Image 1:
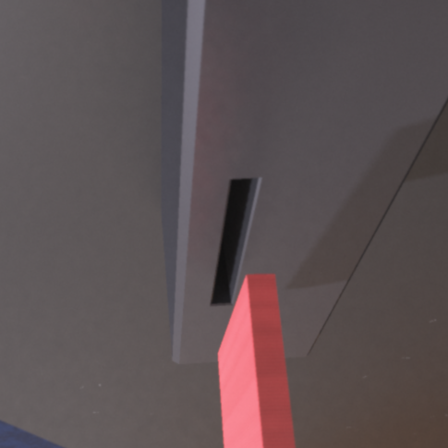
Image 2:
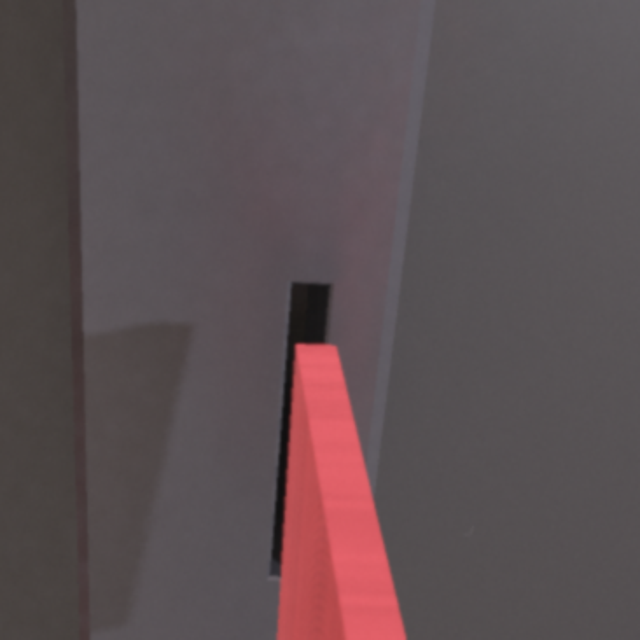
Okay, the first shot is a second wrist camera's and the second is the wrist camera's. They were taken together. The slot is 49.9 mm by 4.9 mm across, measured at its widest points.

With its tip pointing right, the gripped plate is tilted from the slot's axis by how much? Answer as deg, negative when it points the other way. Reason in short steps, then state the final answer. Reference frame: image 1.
Tip at (241, 320)
20 mm back along its center line: (250, 427)
If it were straight, that would be at (256, 424)
The difference has a component of 6.5 px left
At about 5.62 px/mm, that's 6.5 / 5.62 = 1.2 mm
Its rear end leans asin(1.2 / 20) = 3° that way, so its tip points right
Answer: 3
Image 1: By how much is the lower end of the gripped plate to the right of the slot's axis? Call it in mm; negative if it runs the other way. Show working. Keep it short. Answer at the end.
Tip at (241, 320), slot at (231, 252)
Gap along the axis ≈ 15.4 mm
Pushed straight in, it lands at (231, 252)
Its miss has a component of 0.4 px left
Scale that way ≈ 4.79 px/mm
Offset = 0.4 / 4.79 = 0.1 mm
Answer: -0.1
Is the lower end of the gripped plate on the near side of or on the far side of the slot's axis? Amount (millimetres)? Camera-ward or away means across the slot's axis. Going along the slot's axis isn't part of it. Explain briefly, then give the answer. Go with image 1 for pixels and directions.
Image 1: tip at (241, 320), slot at (231, 252)
Image 2: tip at (303, 525), slot at (297, 442)
Let g be the gap along the axis, d the offset away from image 1's camera, and s the offset to the right in image 1
s ≈ -0.1 mm
In image 1 it looks 13.4 mm out along the axis: 0.87 g + 0.5 d = 13.4
In image 2 it looks 9.8 mm out along the axis: 0.64 g - 0.77 d + 0.05 s = 9.8
Solving: g = 15.4 mm, d = 0.0 mm
Answer: 0.0 mm
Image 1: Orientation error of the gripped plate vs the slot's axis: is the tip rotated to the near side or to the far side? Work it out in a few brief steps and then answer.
If it were straight, the gripped plate would be seen about 66° from end-on
It's seen about 73° from end-on
Its rear end leans 73 - 66 = 7° to the far side, so its tip points to the near side
Answer: Near side
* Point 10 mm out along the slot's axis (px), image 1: (237, 295)
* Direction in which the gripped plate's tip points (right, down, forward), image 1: [-0.02, -0.89, 0.45]
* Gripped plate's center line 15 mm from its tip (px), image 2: (314, 610)
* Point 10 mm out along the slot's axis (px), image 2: (300, 494)
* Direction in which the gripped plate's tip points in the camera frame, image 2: [0.05, -0.33, 0.94]
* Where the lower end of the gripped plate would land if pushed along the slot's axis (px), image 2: (298, 442)
